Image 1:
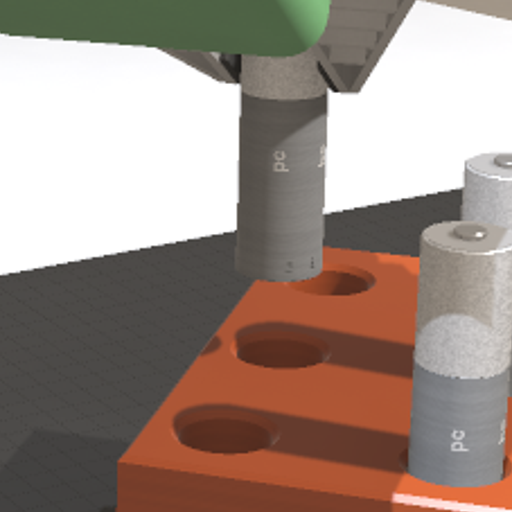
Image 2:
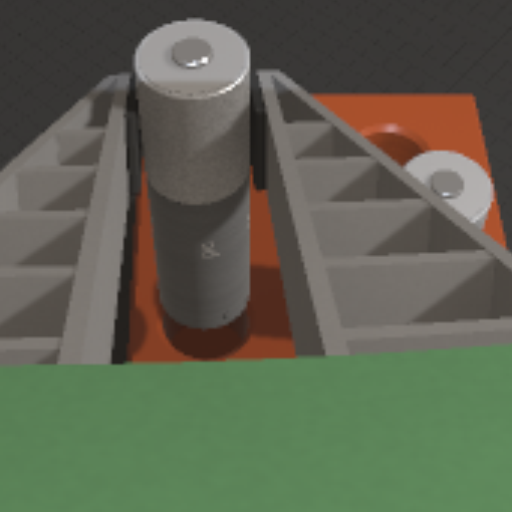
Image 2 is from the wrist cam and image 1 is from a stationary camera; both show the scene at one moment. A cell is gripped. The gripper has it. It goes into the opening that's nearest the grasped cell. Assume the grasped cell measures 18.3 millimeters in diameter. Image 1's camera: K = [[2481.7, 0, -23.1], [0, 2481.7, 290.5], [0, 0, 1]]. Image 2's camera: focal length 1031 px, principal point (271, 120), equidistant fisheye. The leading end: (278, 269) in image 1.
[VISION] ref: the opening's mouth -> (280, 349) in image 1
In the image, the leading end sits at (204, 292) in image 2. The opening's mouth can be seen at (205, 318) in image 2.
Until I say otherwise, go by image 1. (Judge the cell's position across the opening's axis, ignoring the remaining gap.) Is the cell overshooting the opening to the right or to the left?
left
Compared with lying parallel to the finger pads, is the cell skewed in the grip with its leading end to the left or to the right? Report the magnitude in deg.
1° right
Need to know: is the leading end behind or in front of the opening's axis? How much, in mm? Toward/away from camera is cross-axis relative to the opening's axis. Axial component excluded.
5.9 mm in front
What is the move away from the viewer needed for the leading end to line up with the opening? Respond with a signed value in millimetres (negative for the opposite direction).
5.9
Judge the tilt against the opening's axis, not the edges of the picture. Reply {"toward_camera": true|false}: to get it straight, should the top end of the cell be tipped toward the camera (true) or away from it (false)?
{"toward_camera": true}
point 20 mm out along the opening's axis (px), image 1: (284, 263)
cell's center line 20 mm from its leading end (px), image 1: (281, 179)
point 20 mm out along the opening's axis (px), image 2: (203, 269)
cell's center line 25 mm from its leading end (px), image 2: (200, 216)
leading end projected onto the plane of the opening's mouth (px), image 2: (206, 341)
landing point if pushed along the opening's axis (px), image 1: (275, 359)
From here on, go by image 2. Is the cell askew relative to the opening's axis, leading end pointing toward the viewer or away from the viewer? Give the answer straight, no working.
toward
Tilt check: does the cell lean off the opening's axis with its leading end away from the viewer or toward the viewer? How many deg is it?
2° toward
